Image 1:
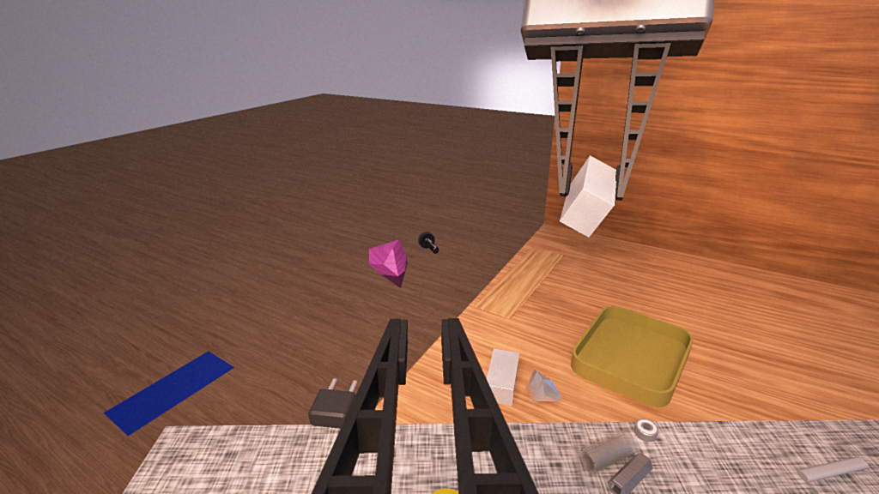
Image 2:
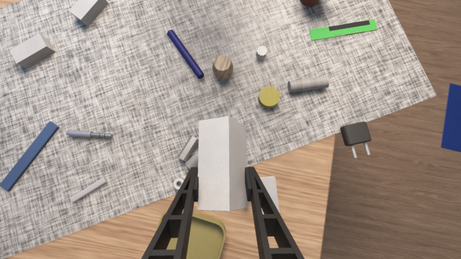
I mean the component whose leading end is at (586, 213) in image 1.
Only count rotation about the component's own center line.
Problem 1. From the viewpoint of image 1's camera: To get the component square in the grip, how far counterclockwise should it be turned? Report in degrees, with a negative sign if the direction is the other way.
28
